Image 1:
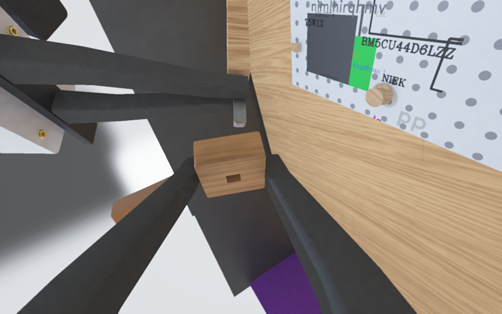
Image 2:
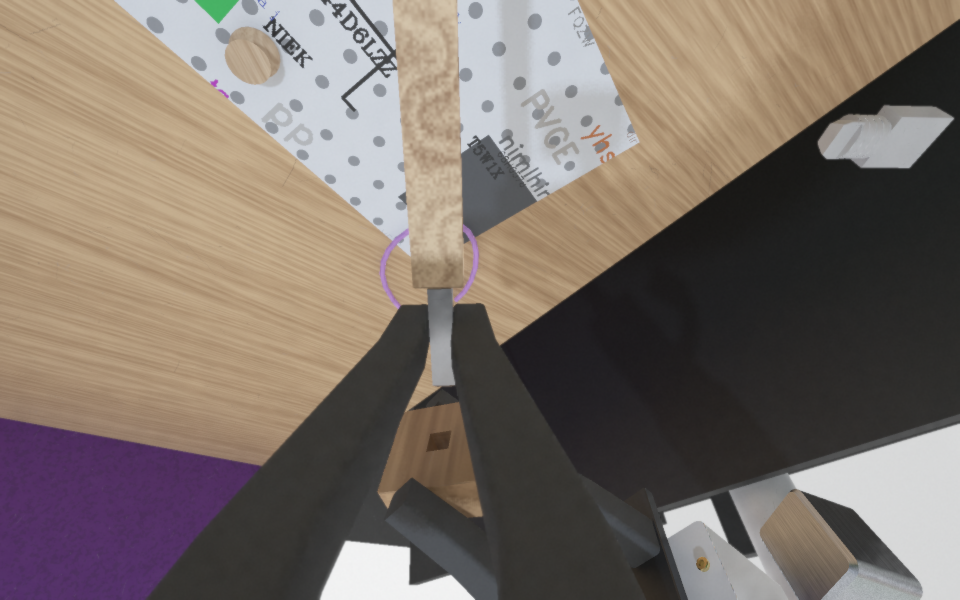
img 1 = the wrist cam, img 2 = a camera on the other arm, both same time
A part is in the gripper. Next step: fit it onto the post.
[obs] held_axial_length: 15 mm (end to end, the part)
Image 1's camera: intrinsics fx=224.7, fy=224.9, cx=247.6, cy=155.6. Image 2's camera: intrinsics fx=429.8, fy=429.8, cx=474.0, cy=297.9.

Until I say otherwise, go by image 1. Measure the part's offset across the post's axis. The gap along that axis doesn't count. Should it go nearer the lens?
Yes
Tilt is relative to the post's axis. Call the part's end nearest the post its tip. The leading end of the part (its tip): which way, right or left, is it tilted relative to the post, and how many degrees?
Left, 7°
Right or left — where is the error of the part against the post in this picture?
Left
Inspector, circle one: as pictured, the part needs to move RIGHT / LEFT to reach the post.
Right
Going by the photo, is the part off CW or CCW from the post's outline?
It's off 7° CCW.
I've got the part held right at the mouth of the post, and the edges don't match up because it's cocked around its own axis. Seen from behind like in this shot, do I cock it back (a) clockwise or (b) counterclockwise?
a
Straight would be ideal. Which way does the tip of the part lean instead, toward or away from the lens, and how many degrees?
Away from the lens, 17°
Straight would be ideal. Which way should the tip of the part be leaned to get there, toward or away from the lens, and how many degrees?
Toward the lens, 17°
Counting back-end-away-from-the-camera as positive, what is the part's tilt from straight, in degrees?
-17 degrees
